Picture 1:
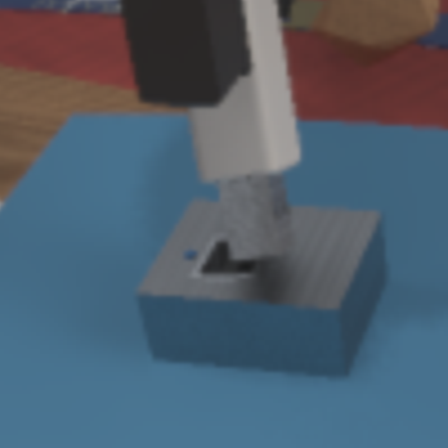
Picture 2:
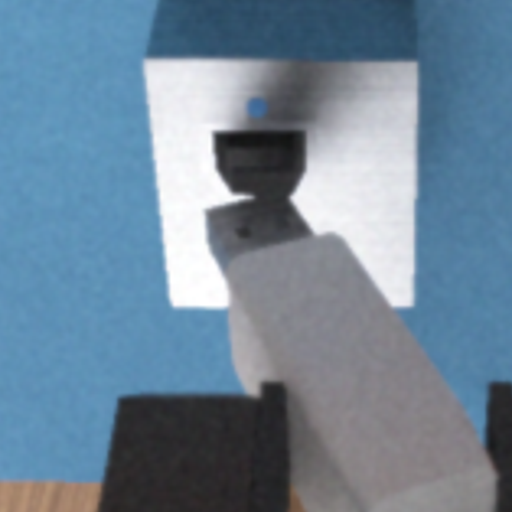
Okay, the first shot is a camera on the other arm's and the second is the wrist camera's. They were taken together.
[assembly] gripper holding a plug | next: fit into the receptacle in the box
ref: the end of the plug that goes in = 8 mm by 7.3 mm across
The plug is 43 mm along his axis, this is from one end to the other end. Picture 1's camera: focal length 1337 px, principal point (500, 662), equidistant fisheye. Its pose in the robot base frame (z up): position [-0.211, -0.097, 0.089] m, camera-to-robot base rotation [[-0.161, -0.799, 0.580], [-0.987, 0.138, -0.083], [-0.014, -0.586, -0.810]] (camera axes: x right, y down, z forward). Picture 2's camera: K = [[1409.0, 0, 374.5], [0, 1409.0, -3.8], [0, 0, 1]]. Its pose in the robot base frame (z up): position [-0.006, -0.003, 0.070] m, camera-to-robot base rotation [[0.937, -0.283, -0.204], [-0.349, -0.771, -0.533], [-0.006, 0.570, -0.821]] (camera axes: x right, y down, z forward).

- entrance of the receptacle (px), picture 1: (232, 258)
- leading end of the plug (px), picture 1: (265, 252)
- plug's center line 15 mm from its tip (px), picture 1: (247, 152)
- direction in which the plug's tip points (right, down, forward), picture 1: [0.12, 0.86, 0.49]
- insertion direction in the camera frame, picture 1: [0.01, 0.59, 0.81]
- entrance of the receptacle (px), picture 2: (260, 162)
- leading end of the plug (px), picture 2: (246, 230)
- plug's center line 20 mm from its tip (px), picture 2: (319, 353)
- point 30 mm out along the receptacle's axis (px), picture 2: (231, 427)
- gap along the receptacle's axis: 2.7 mm
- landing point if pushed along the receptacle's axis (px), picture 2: (248, 210)
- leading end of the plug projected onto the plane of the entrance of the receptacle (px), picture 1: (267, 266)

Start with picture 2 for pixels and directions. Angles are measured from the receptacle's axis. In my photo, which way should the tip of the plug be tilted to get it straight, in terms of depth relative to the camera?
Toward the camera

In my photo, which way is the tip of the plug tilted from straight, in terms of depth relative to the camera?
Away from the camera

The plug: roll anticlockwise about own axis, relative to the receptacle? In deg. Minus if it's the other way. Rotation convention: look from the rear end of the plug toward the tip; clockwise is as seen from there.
0

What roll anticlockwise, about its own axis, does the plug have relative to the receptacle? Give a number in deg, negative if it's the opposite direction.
0

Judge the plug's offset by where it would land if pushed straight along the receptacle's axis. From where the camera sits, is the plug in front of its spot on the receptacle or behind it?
behind

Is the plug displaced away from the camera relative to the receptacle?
Yes

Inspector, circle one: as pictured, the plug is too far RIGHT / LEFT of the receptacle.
Left

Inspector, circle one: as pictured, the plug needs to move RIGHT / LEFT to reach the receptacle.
Right

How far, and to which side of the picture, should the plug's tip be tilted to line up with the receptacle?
21° to the right

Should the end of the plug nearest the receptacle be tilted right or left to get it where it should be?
right

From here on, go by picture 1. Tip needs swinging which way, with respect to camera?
Away from the camera.

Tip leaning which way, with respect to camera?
Toward the camera.
